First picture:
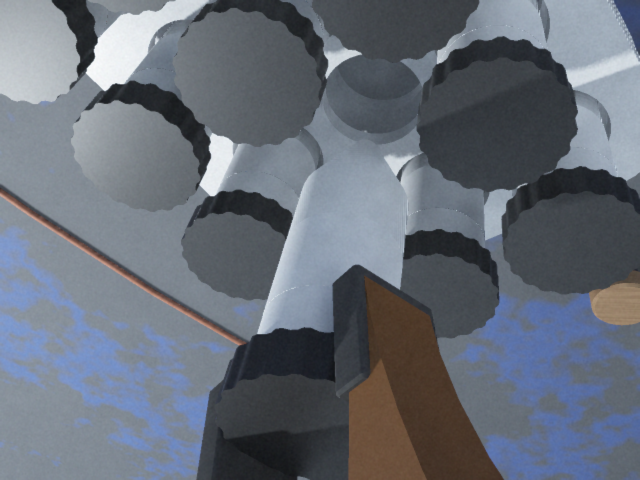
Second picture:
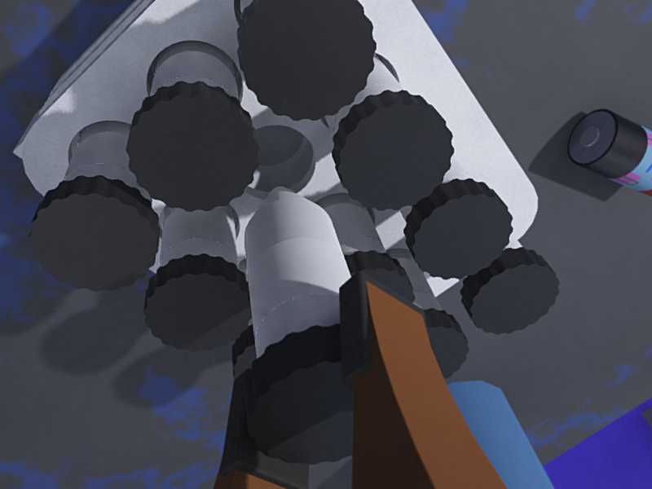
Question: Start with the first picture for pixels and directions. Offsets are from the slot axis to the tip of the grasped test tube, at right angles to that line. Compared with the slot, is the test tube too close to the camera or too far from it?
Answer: Too far

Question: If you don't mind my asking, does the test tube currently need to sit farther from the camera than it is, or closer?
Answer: closer

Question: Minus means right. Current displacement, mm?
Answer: -0.8 mm

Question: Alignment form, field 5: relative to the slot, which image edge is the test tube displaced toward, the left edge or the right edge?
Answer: Right edge
